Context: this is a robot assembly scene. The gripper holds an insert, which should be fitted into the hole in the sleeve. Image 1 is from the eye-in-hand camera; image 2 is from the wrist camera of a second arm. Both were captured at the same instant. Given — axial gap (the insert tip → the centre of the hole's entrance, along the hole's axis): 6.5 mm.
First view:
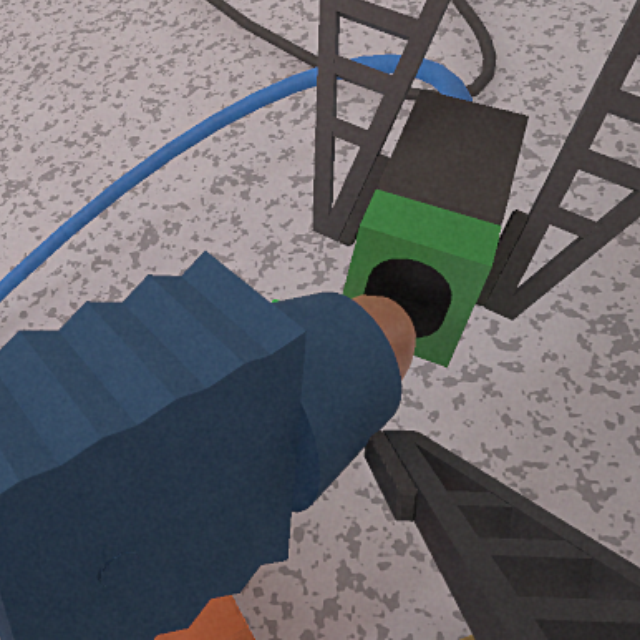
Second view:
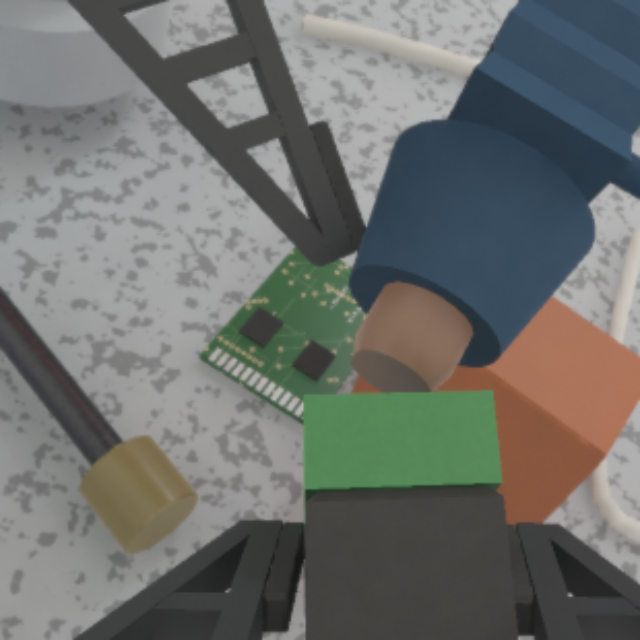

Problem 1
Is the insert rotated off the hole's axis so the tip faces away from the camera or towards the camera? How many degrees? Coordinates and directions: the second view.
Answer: Towards, 1°
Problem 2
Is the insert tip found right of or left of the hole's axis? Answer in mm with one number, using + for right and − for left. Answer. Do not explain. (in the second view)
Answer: 0.3
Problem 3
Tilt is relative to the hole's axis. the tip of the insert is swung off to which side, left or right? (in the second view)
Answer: left
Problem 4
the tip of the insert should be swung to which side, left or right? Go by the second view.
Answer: right
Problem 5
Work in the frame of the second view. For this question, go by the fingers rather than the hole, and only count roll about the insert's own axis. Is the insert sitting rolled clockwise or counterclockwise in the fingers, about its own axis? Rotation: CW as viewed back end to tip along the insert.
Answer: Counterclockwise
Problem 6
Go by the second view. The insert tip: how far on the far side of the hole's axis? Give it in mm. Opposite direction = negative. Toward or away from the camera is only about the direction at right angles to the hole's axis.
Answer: 1.7
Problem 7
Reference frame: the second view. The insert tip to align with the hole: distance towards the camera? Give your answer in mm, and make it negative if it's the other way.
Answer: 1.7
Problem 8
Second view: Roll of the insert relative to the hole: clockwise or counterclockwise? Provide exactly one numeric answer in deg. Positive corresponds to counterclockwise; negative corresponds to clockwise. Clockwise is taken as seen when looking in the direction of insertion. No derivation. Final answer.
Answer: 9
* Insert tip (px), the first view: (389, 335)
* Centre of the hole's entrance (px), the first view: (405, 299)
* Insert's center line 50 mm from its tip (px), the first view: (98, 497)
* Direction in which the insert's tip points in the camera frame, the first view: [0.84, -0.35, 0.43]
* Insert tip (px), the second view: (389, 377)
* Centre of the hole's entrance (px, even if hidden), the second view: (389, 427)
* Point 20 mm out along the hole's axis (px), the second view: (380, 265)
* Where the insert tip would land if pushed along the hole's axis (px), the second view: (392, 432)
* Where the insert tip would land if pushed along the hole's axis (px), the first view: (399, 305)
